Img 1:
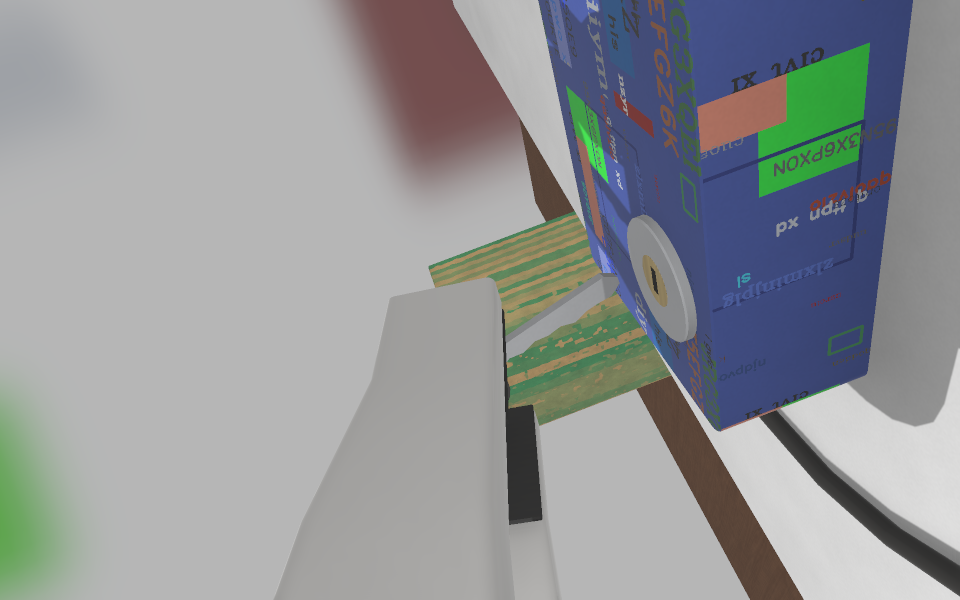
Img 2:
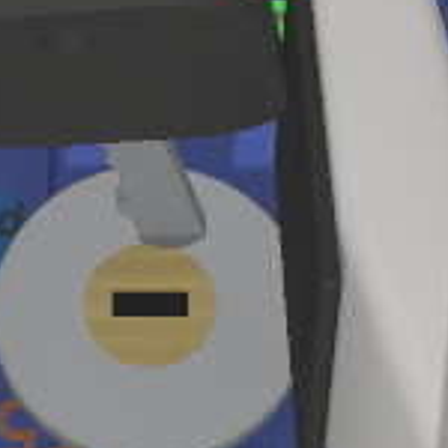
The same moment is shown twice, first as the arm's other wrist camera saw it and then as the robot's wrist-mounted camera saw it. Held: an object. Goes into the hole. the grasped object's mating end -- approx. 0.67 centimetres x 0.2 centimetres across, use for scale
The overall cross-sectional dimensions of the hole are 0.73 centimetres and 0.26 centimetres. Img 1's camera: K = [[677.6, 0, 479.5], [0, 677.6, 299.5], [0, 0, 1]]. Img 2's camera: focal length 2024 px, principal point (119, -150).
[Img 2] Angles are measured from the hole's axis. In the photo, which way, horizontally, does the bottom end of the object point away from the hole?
Right

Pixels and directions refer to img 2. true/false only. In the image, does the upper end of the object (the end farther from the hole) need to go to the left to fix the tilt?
false

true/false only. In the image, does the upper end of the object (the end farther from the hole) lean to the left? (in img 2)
true

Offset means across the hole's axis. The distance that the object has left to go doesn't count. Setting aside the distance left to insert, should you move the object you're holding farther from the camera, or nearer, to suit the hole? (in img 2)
Nearer

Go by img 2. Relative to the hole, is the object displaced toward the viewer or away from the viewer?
Away from the viewer

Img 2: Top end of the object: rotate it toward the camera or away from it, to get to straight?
Away

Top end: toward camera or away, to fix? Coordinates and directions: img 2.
away

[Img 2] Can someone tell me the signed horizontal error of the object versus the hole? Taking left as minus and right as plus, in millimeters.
+2.2 mm

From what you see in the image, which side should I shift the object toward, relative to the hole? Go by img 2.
The left
